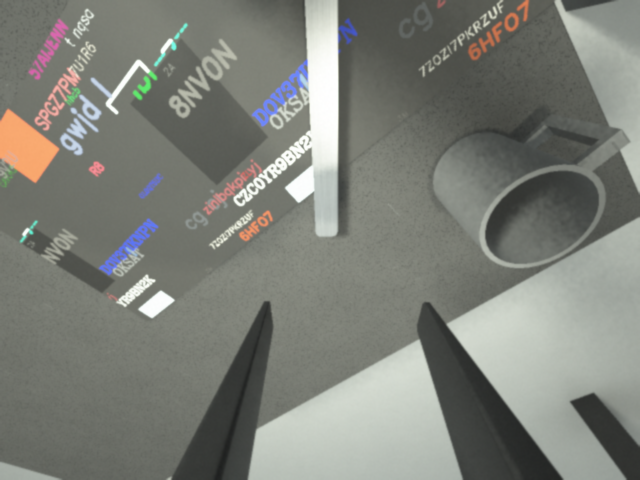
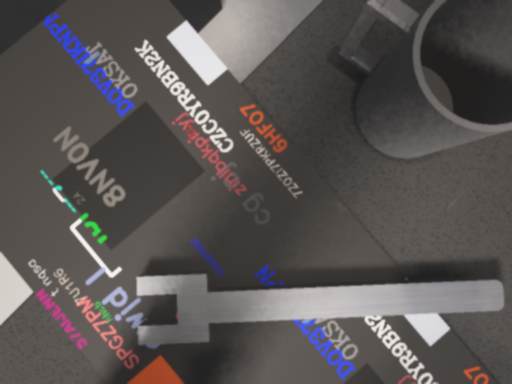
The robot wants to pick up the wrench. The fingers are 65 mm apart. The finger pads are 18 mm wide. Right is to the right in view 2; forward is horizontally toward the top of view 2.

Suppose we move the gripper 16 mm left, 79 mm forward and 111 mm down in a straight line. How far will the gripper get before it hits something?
About 106 mm
